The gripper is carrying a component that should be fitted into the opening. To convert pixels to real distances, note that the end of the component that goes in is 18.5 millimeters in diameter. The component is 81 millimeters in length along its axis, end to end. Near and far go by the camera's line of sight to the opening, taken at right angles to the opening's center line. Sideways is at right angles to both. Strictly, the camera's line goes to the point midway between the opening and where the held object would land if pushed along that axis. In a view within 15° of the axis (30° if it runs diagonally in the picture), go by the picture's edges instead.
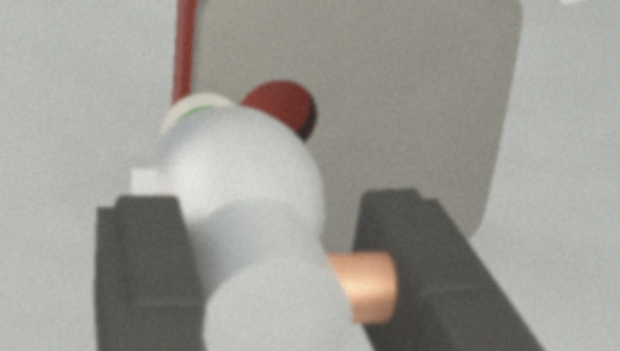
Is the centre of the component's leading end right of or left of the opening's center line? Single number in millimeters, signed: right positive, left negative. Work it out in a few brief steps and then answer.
Tip at [203, 133], opening at [276, 119]
Gap along the axis ≈ 3.5 mm
Pushed straight in, it lands at [200, 126]
Its miss has a component of 72.7 px left
Scale that way ≈ 4.58 px/mm
Offset = 72.7 / 4.58 = 15.9 mm
=> -15.9

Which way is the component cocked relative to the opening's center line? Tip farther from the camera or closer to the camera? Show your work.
If it were straight, the component would be seen about 27° from end-on
It's seen about 20° from end-on
Its back end leans 27 - 20 = 7° closer to the camera, so its tip points farther from the camera
=> farther
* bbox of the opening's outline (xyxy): [235, 80, 317, 157]
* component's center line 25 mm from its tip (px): [219, 175]
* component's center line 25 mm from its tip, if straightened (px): [222, 189]
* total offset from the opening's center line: 17.0 mm
